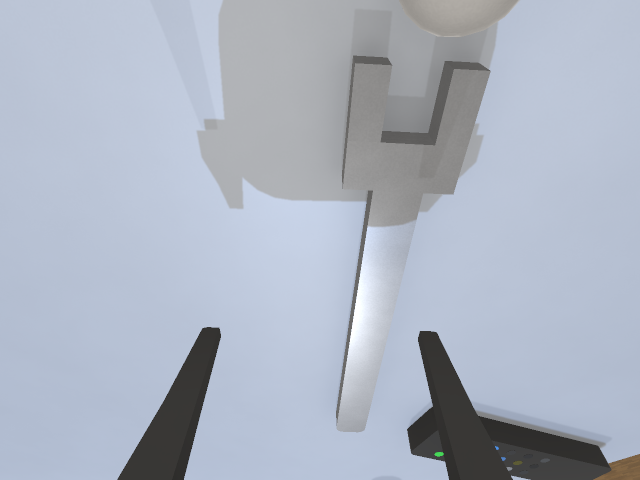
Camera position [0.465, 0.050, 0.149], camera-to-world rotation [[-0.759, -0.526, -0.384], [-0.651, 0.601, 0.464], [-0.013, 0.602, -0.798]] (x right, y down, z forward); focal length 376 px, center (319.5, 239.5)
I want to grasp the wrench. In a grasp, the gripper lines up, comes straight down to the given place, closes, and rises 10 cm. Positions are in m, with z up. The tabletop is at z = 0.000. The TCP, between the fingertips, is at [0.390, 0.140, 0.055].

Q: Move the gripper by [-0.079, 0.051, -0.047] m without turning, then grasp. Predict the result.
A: It swings in the fingers, since they grip too far from its center of mass.

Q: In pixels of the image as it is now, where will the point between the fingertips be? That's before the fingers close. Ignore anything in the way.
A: [362, 366]

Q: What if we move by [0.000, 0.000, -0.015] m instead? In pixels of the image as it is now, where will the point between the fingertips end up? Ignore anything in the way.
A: [319, 305]

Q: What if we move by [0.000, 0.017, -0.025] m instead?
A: [296, 308]

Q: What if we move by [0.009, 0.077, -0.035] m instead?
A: [216, 342]
